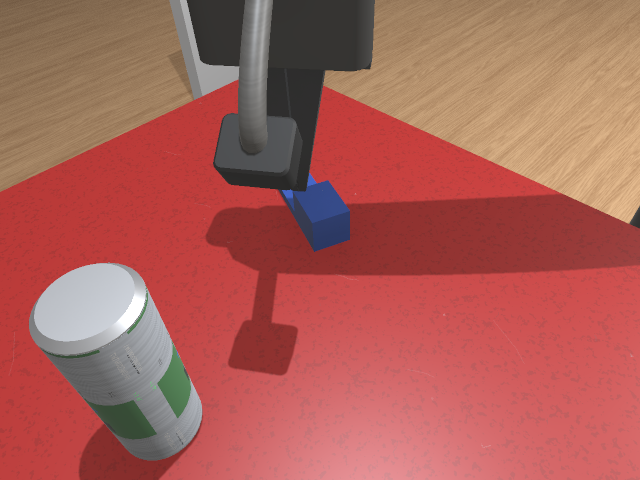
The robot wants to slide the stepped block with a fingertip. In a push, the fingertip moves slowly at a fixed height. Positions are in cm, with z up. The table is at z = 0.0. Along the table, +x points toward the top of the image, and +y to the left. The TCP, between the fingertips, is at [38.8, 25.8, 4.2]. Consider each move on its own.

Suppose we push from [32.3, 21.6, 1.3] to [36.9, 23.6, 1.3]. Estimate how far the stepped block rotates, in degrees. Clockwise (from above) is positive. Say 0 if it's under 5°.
0

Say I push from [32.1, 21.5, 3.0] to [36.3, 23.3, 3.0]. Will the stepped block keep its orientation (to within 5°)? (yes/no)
yes

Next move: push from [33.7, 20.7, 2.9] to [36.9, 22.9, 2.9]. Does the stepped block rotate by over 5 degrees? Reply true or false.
false

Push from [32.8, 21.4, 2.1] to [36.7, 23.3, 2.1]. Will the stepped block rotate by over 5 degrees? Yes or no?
No

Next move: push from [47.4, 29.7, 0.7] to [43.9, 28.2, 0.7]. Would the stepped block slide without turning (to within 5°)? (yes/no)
yes

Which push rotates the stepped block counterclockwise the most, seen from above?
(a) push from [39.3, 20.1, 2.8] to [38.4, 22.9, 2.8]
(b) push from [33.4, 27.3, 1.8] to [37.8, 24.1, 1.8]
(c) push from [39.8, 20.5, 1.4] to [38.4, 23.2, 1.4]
(b)

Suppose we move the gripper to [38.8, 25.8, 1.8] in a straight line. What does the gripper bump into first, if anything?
The stepped block
